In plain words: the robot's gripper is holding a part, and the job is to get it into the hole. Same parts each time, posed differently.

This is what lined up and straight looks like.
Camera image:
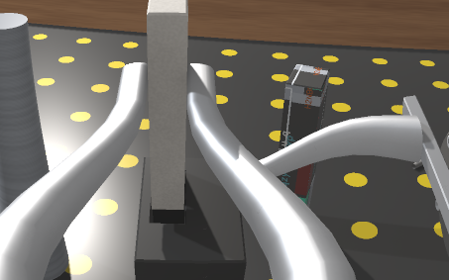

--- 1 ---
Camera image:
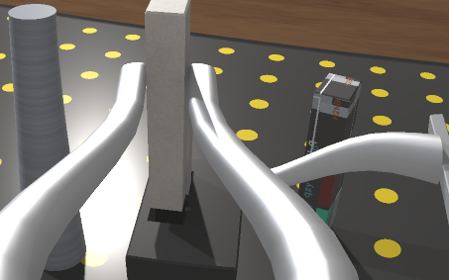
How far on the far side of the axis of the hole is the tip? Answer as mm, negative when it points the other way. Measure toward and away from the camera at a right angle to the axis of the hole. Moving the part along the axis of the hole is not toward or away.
0.2

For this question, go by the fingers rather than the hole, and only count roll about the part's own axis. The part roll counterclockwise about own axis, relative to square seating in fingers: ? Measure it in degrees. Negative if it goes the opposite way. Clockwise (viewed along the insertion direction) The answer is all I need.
-8

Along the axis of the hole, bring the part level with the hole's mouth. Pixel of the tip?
(168, 209)

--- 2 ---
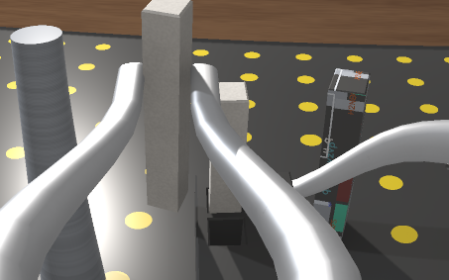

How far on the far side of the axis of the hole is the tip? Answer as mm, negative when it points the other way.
10.2

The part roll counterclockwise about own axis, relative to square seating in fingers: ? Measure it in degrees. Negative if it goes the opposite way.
-19

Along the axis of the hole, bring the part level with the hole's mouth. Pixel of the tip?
(168, 207)

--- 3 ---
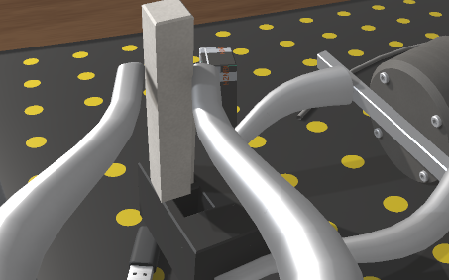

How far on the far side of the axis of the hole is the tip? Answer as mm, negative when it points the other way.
-5.4

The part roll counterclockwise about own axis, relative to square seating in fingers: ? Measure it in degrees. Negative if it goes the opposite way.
23

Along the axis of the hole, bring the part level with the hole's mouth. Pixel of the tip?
(170, 212)

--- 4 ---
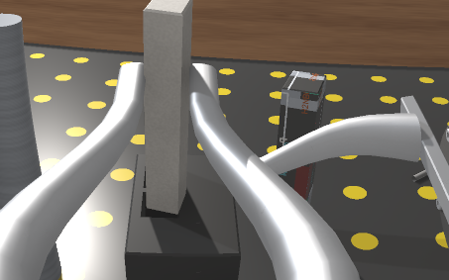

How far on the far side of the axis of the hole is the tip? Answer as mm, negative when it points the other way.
1.0

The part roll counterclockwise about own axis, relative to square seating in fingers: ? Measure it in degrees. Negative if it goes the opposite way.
-14

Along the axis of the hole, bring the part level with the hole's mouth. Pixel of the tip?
(166, 202)

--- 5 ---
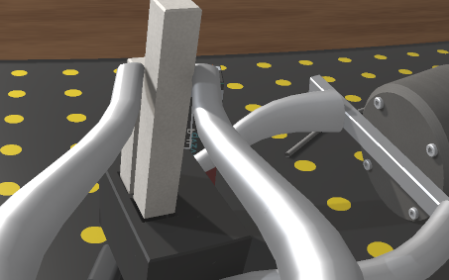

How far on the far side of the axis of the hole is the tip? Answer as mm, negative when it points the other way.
0.1

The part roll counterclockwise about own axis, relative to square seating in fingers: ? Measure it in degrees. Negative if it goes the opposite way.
23

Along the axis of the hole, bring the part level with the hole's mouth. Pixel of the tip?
(153, 206)

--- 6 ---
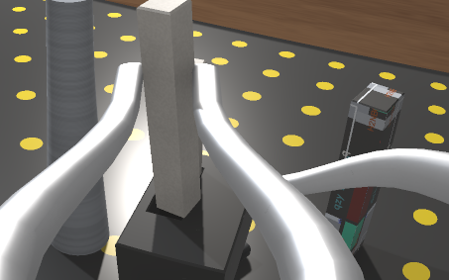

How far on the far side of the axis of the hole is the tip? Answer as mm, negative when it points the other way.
-0.9

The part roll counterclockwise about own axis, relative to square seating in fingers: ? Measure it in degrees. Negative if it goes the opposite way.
-31

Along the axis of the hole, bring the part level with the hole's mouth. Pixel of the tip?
(179, 205)

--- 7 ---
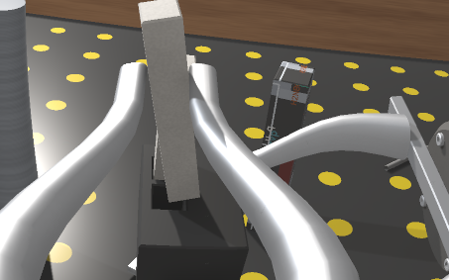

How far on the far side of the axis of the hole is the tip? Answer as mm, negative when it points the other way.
0.9

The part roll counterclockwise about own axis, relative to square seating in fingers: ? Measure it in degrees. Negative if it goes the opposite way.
9

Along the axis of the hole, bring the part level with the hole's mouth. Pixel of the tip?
(181, 196)
